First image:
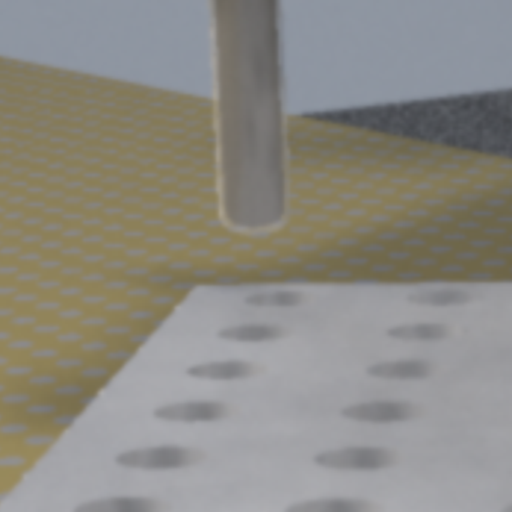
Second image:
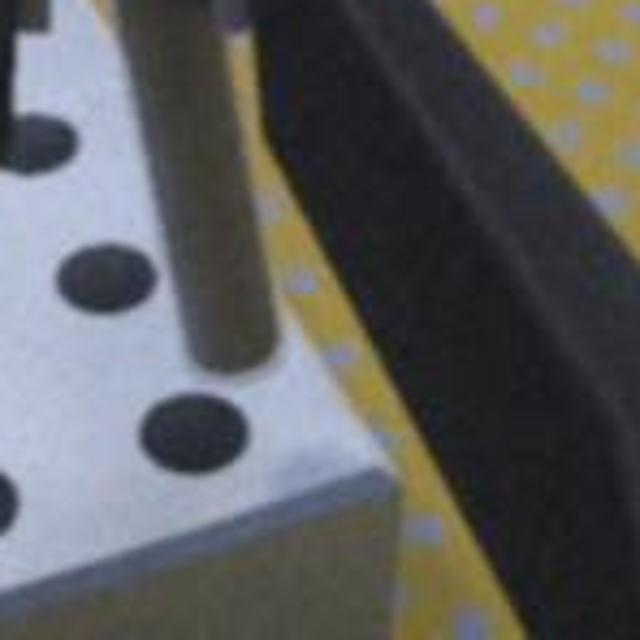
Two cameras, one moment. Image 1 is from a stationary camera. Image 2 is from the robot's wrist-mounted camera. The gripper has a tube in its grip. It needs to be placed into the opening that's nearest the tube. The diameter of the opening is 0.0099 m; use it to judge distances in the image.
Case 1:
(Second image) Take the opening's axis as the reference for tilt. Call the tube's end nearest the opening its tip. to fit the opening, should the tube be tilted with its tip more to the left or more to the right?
left
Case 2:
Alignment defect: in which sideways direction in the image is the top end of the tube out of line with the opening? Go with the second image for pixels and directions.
Left
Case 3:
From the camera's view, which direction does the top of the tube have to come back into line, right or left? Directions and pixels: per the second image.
Right
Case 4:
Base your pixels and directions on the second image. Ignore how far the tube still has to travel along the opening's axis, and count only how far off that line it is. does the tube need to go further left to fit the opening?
yes
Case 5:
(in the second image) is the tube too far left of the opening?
no
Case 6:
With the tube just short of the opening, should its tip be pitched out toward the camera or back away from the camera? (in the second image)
Back away from the camera
